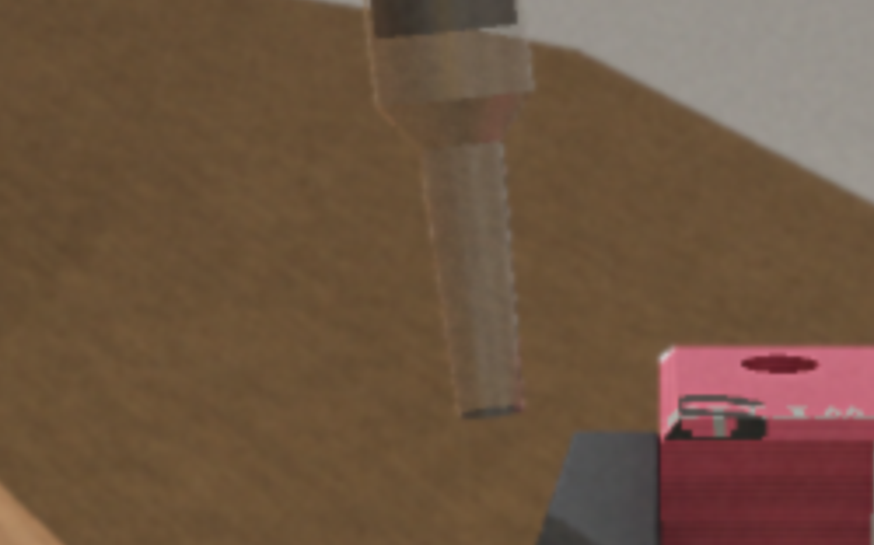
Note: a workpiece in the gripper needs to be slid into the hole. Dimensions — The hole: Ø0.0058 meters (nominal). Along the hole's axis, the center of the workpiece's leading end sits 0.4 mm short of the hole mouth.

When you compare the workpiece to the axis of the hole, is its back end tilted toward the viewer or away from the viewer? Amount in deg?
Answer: Away, 5°
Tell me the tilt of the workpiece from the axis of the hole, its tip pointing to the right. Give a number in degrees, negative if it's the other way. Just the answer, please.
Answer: 6
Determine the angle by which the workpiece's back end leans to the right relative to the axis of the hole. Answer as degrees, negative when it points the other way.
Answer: -6
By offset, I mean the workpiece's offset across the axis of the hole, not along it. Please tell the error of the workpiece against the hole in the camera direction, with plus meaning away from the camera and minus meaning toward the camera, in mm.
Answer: -15.5 mm
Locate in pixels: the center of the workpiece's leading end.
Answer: (491, 412)
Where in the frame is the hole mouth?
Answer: (780, 364)
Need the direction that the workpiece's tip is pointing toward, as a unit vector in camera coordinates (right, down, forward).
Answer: [0.10, 0.98, 0.16]
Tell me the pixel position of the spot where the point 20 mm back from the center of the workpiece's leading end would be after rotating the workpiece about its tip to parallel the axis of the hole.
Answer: (485, 109)
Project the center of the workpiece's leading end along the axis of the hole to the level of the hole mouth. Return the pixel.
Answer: (491, 418)
